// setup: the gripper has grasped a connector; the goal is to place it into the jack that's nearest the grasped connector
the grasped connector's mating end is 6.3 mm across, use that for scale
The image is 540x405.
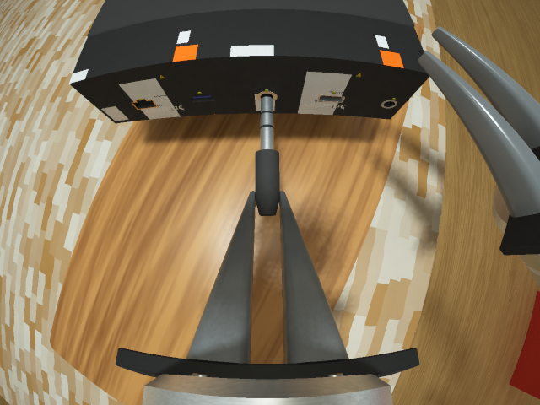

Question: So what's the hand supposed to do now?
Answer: It's lined up and straight, so slide it straight in.
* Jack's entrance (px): [266, 96]
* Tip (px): [266, 98]
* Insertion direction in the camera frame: [0.00, -0.99, 0.15]
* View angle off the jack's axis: 57.9 degrees
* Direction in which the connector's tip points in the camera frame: [-0.01, -0.99, 0.16]
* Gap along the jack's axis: 1.0 mm
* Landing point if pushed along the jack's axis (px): [266, 96]
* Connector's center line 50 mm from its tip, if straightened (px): [267, 195]
